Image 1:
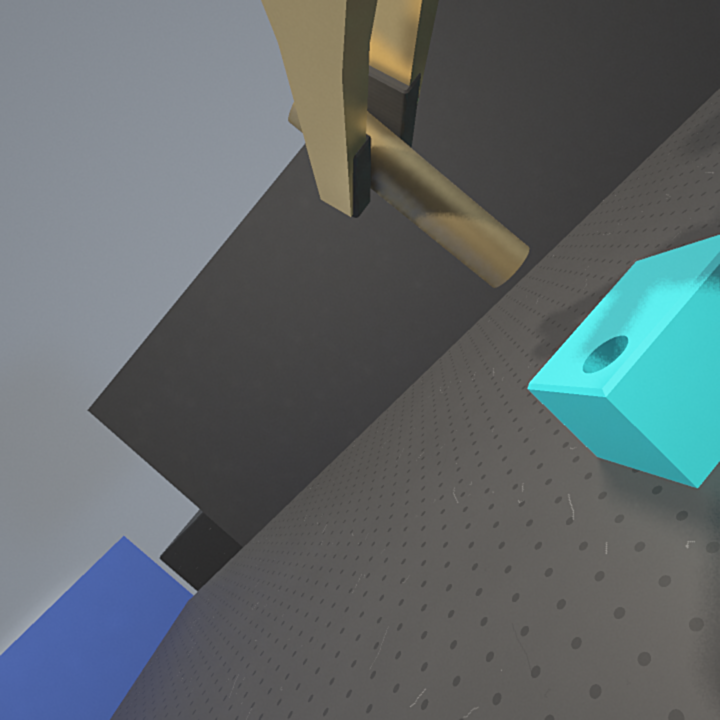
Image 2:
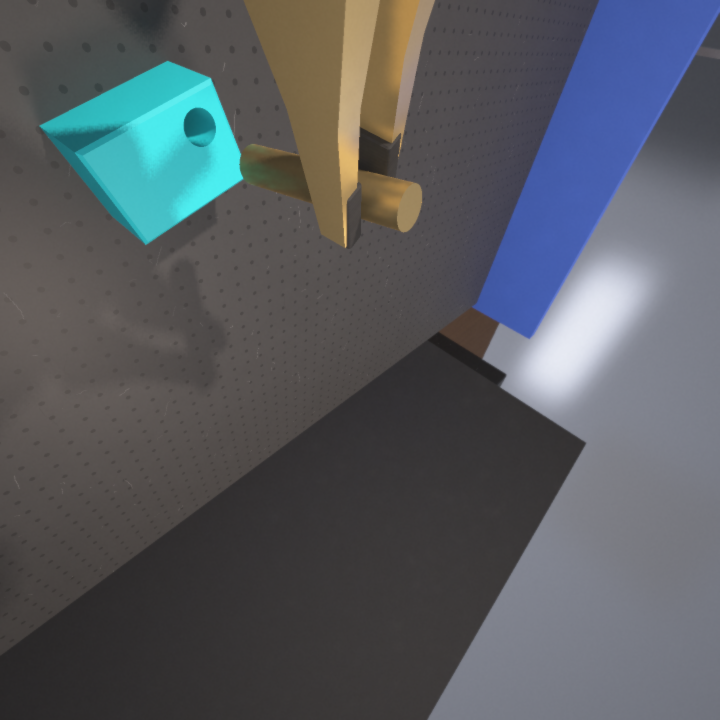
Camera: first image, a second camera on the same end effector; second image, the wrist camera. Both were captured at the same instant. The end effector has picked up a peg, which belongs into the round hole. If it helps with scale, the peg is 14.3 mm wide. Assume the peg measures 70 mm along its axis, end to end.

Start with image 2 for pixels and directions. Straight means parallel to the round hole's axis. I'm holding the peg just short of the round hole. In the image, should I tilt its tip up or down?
Up
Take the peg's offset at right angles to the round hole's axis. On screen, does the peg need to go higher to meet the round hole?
Yes
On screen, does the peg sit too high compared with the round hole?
No
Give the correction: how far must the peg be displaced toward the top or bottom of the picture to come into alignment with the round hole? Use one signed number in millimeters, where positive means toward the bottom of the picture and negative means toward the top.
-3.1 mm
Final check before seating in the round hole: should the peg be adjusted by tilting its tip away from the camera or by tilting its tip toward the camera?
It should be adjusted by tilting its tip 2° away from the camera.
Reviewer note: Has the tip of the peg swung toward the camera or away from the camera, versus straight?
The tip has swung 2° toward the camera.
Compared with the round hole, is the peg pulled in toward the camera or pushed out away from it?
Pushed out
